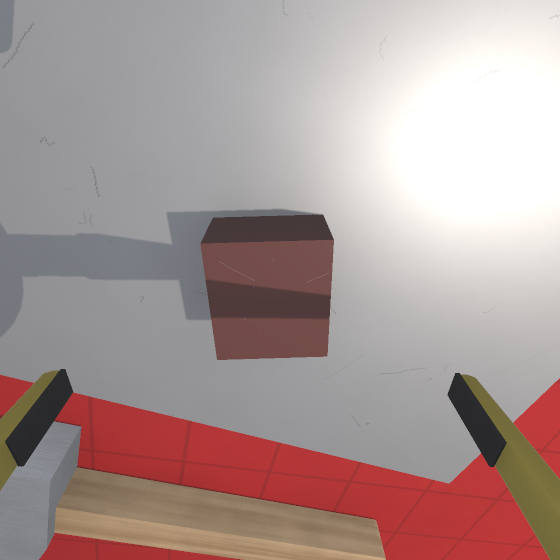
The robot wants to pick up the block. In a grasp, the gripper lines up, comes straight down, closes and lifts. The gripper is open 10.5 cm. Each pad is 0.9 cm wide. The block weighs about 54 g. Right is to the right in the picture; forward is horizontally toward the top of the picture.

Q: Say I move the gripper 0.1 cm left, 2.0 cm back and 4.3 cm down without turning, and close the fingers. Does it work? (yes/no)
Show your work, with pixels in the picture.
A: Open fingertips: (135, 338) and (388, 341)
Their height above the table: 1.9 cm
Way in: clear.
The fingers overlap it by 0.8 cm from their tips.
Width at the pads: 4.3 cm
Once gripped, the pads press on it head-on.
Weight: about 54 g
Center of mass: (270, 287), 2.3 cm horizontally from the middle of where it's gripped
The pads can hold that.
Answer: yes

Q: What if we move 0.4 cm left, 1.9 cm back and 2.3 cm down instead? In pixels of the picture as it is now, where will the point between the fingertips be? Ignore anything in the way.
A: (254, 374)
